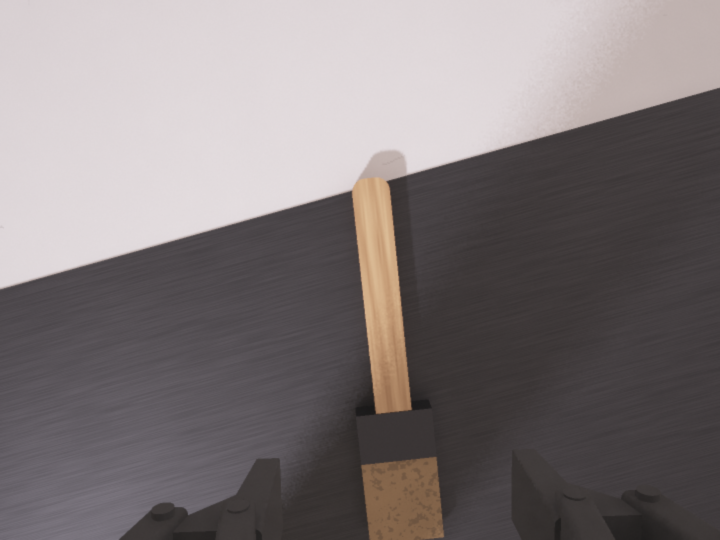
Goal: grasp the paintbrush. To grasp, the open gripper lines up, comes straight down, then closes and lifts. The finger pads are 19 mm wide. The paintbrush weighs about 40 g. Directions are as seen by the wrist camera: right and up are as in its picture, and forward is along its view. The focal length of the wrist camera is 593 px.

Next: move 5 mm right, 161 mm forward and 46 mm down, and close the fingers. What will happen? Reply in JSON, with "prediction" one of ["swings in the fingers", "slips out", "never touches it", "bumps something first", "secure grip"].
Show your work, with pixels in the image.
Open fingertips: (331, 466) and (442, 462)
Their height above the table: 6 mm
Way in: clear.
The fingers overlap it by 7 mm from their tips.
Width at the pads: 38 mm
Once gripped, the pads press on it head-on.
Weight: about 40 g
Center of mass: (391, 395), 36 mm horizontally from the middle of where it's gripped
The pads can hold that.
Answer: {"prediction": "secure grip"}

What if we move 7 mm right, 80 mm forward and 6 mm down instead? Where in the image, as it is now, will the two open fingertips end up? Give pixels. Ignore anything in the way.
(326, 430) and (476, 425)

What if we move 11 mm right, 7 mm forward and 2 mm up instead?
(326, 476) and (546, 468)

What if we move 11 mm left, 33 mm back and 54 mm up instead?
(200, 281) and (496, 272)
